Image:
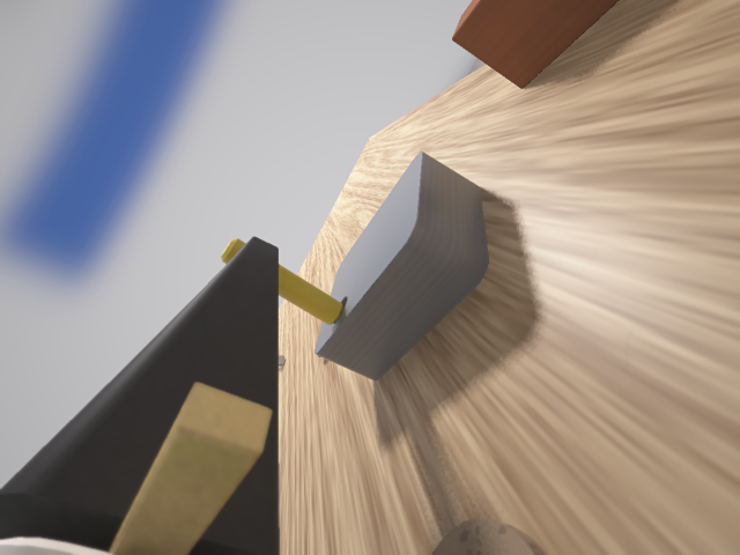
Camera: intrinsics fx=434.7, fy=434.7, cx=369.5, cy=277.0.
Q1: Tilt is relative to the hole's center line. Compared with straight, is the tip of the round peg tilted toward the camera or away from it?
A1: The tip is tilted 6° away from the camera.

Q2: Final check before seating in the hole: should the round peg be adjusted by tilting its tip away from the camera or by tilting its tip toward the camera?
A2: It should be adjusted by tilting its tip 6° toward the camera.

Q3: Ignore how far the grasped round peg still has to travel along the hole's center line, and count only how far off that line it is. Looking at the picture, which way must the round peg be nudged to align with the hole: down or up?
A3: Up

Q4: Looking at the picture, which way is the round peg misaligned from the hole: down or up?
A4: Down

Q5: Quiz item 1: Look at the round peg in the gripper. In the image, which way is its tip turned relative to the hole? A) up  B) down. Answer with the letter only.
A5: B
